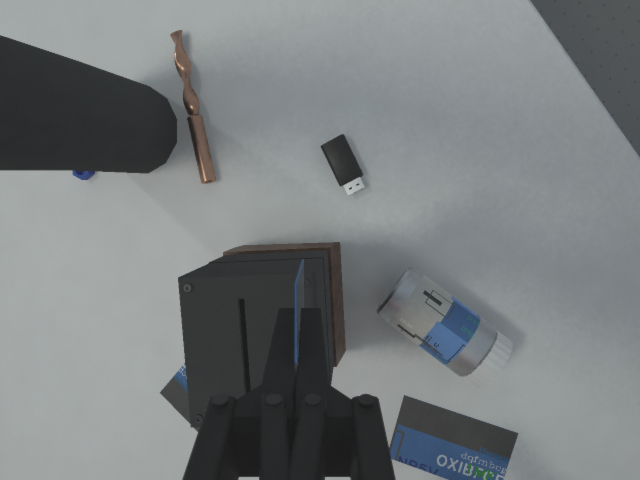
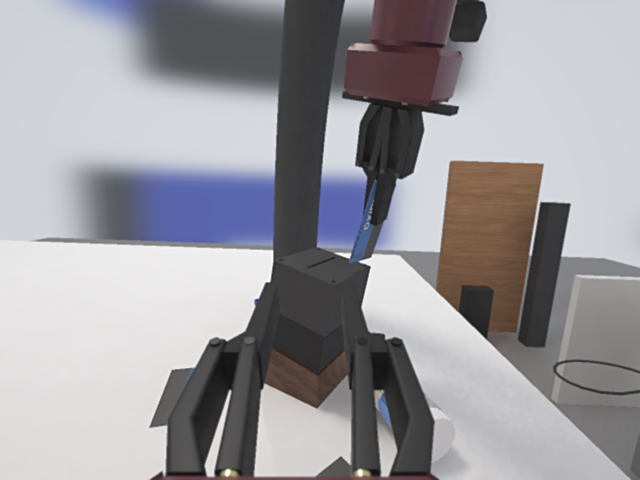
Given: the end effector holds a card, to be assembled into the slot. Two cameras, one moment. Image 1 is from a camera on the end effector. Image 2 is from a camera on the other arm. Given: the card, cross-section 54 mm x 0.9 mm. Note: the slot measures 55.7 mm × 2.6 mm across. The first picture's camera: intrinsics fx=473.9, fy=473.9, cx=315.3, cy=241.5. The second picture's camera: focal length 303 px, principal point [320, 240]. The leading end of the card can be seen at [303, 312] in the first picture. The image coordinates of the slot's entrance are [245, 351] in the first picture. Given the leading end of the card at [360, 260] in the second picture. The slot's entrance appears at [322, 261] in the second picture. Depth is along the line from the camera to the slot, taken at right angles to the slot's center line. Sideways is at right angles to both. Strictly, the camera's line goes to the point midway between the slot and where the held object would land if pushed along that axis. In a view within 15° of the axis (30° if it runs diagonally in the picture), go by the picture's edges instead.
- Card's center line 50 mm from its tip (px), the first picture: [299, 338]
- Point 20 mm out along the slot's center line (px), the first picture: [235, 364]
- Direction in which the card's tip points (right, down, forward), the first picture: [0.00, -0.05, 1.00]
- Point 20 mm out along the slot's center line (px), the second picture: [326, 244]
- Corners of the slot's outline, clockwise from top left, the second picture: [306, 267], [334, 256], [336, 257], [309, 267]
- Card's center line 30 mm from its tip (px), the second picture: [369, 234]
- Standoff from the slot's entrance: 7.8 mm
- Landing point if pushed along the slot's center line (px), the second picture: [358, 267]
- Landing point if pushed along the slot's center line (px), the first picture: [304, 309]
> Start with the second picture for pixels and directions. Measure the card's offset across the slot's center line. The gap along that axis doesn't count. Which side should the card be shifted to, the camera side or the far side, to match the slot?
The camera side, 5.7 mm.
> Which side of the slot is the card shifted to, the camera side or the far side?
The far side, 5.7 mm.
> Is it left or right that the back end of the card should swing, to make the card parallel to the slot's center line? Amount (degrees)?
Left, 6°
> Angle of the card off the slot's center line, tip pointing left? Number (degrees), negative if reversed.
+6
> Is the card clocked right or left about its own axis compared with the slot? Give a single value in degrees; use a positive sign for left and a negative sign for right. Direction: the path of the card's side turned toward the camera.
+3
